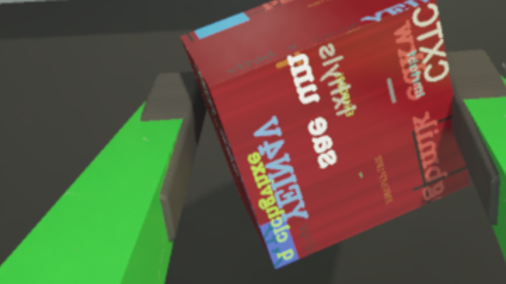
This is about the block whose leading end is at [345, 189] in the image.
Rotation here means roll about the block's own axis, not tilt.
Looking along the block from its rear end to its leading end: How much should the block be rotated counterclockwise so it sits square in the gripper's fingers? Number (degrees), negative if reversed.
-19
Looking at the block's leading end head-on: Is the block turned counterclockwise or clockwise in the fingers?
clockwise
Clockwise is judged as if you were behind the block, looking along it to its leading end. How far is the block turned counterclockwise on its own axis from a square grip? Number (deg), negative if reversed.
19
